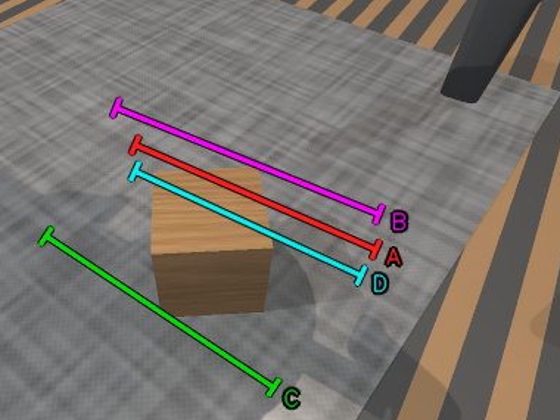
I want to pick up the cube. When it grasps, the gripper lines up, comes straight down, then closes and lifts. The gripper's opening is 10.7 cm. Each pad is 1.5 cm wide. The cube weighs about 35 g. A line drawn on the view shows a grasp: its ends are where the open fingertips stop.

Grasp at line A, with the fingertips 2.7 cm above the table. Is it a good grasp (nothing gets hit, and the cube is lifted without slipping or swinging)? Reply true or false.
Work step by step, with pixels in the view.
Open fingertips: (135, 144) and (375, 249)
Way in: clear.
The fingers overlap it by 1.1 cm from their tips.
They meet a corner or a slope.
That's too steep for friction to hold.
Answer: false
